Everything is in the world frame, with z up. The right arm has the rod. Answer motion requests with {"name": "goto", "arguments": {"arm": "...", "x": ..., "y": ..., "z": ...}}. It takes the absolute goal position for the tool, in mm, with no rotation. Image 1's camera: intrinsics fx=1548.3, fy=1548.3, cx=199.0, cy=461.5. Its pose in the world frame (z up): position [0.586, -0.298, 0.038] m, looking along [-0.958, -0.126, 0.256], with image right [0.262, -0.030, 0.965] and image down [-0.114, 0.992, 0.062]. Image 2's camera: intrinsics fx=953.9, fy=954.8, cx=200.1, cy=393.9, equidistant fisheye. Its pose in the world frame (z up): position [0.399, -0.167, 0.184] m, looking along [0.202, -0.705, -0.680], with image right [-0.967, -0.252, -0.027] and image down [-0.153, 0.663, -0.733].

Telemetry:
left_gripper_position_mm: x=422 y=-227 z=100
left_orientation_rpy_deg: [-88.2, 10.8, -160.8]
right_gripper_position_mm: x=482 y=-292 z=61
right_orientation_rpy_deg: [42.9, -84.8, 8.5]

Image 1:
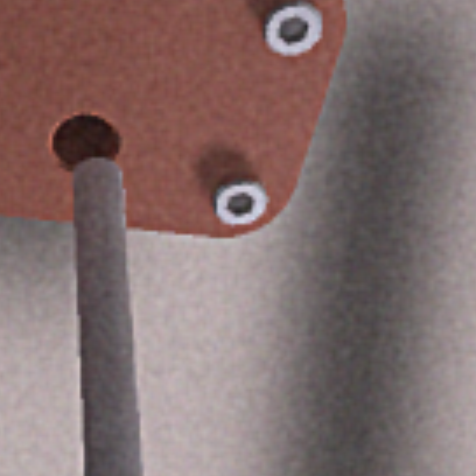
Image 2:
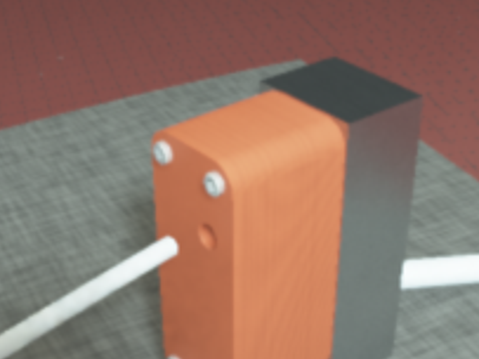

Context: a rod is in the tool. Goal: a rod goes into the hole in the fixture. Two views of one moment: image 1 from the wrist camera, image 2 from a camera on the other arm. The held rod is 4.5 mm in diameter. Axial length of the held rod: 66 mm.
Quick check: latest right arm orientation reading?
[42.9, -84.8, 8.5]
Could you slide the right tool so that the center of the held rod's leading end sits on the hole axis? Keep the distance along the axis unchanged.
{"name": "goto", "arguments": {"arm": "right", "x": 480, "y": -290, "z": 61}}
